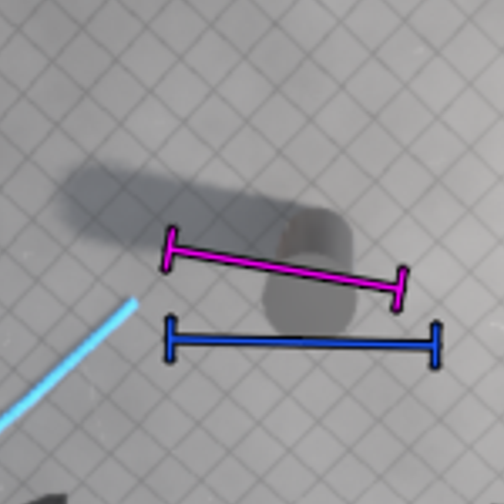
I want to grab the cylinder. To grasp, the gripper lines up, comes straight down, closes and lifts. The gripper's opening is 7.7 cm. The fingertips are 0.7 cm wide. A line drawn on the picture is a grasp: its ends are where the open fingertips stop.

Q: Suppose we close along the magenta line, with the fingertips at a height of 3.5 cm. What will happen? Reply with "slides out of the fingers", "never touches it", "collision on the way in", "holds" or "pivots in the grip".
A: holds
